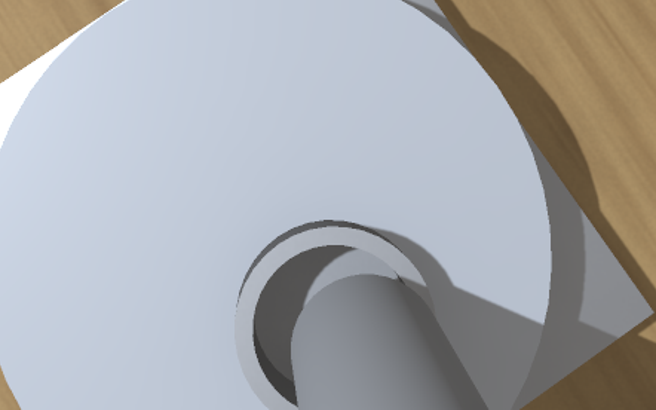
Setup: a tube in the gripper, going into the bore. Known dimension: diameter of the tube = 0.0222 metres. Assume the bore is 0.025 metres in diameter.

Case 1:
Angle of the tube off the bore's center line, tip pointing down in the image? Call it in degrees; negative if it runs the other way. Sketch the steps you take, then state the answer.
Tip at (366, 350)
20 mm back along its center line: (384, 401)
If it were straight, that would be at (379, 382)
The difference has a component of 19.1 px down in the image
At about 8.1 px/mm, that's 19.1 / 8.1 = 2.4 mm
Its tail end leans asin(2.4 / 20) = 7° that way, so its tip points up in the image
So: -7
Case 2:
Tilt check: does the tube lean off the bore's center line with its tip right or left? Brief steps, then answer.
Tip at (366, 350)
20 mm back along its center line: (384, 401)
If it were straight, that would be at (379, 382)
The difference has a component of 4.3 px right
At about 7.77 px/mm, that's 4.3 / 7.77 = 0.6 mm
Its tail end leans asin(0.6 / 20) = 2° that way, so its tip points left
So: left
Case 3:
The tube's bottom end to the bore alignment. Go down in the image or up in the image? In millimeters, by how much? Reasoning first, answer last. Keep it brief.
Tip at (366, 350), bore at (335, 330)
Gap along the axis ≈ 3.8 mm
Pushed straight in, it lands at (364, 345)
Its miss has a component of 14.6 px down in the image
Scale that way ≈ 6.92 px/mm
Offset = 14.6 / 6.92 = 2.1 mm
So: up, 2.1 mm
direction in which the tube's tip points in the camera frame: [-0.01, 0.02, 1.00]
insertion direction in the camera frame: [0.01, 0.13, 0.99]
